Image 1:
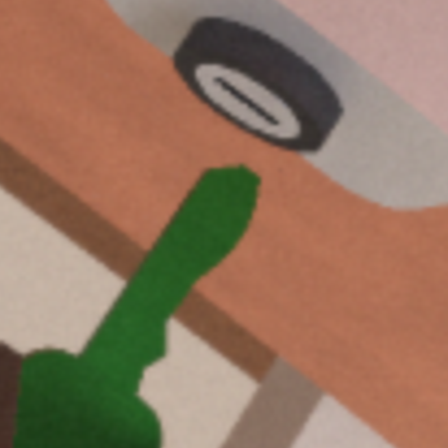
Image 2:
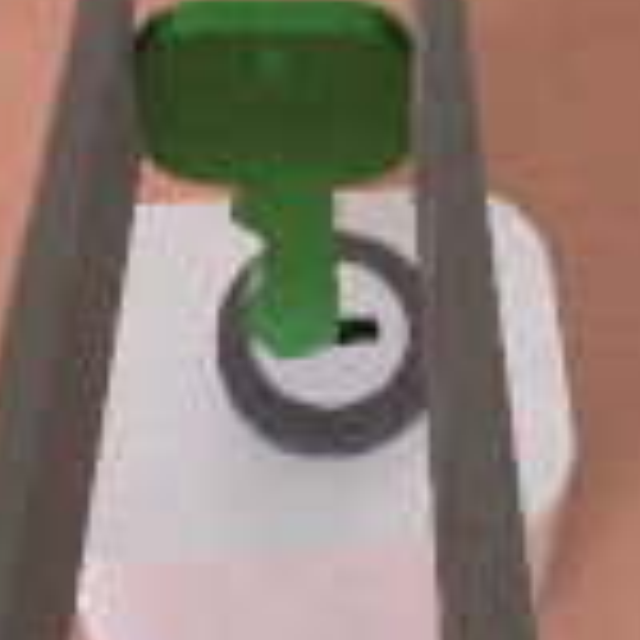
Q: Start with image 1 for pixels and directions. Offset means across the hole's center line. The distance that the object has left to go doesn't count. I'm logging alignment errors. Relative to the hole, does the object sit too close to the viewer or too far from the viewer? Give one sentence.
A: It sits too close to the viewer.
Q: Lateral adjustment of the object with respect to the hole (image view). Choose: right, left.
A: Left
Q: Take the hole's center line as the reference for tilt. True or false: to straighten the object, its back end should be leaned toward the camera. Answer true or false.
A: true
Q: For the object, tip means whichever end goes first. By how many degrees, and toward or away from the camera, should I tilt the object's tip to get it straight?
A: 4.0 degrees, away from the camera.
